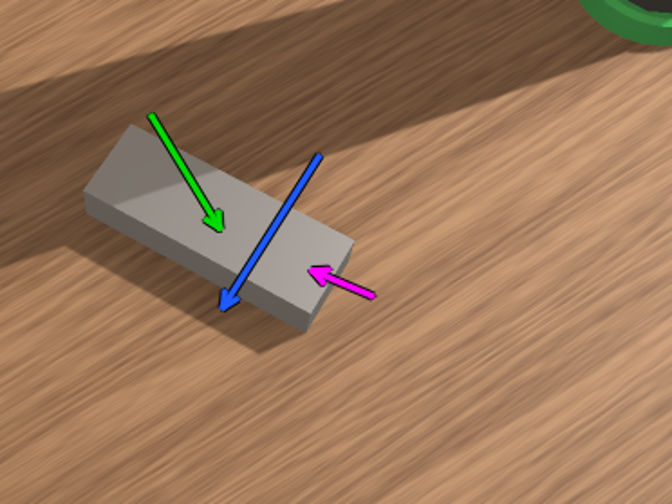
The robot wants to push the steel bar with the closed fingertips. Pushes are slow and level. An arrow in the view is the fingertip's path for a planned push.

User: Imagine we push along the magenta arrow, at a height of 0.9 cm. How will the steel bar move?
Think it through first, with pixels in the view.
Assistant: The push goes from (372, 295) to (312, 270).
In the view, it goes mostly left.
The center of mass is at (216, 226).
The push's line passes through the center of mass.
Pushing left, through the center of mass, slides it with almost no turn.
Answer: It slides along with almost no turn.
